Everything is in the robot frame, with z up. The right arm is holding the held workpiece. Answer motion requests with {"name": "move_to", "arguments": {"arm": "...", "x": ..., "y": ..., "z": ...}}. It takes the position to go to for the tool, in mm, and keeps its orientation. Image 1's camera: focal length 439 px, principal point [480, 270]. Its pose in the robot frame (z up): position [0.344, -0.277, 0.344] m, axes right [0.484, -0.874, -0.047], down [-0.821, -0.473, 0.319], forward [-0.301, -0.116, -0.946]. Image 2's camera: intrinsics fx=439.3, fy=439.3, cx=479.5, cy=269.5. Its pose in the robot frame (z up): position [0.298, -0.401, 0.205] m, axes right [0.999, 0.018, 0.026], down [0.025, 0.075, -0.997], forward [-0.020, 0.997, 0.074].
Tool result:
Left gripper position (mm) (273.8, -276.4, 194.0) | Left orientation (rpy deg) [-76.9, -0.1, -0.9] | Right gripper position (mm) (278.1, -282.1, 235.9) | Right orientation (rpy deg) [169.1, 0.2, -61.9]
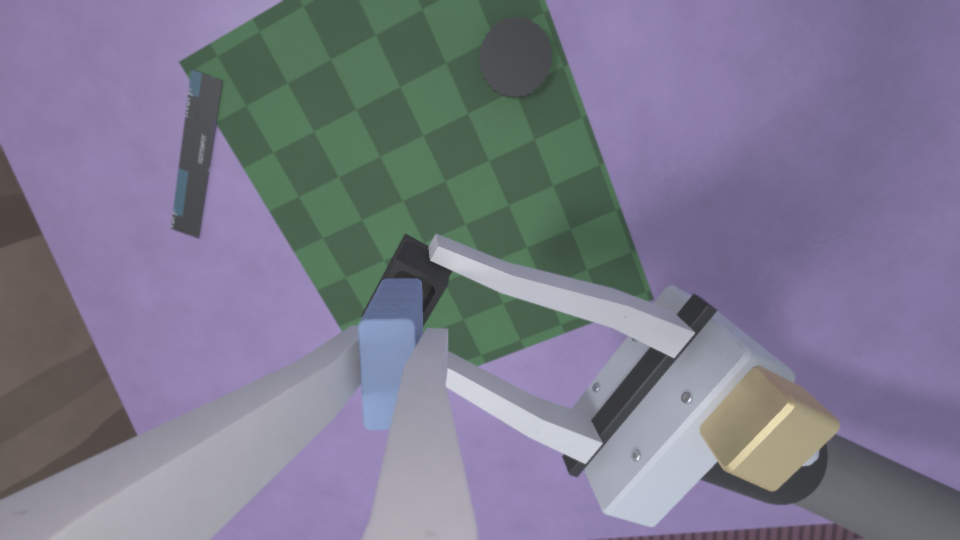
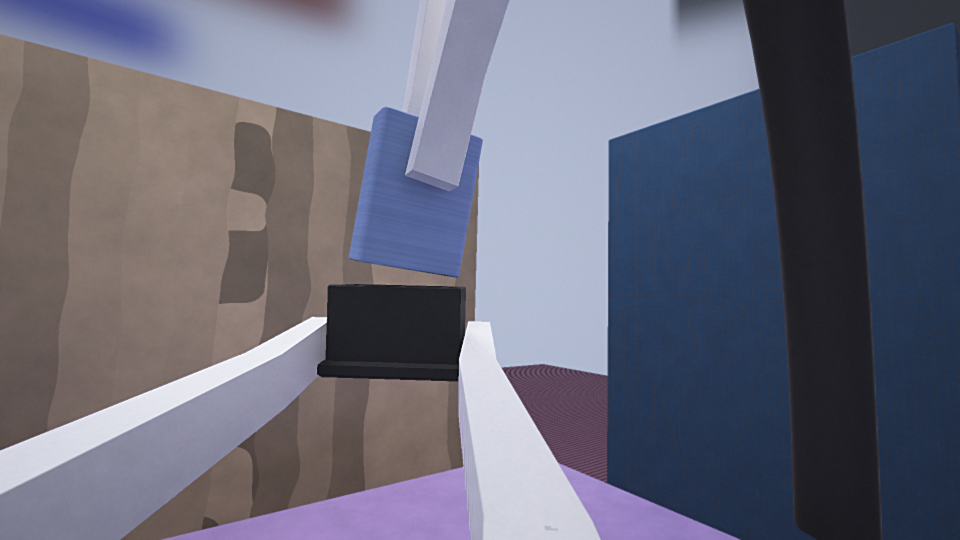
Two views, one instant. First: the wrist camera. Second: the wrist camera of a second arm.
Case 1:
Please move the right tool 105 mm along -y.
{"name": "move_to", "arguments": {"arm": "right", "x": 278.1, "y": -387.1, "z": 235.9}}
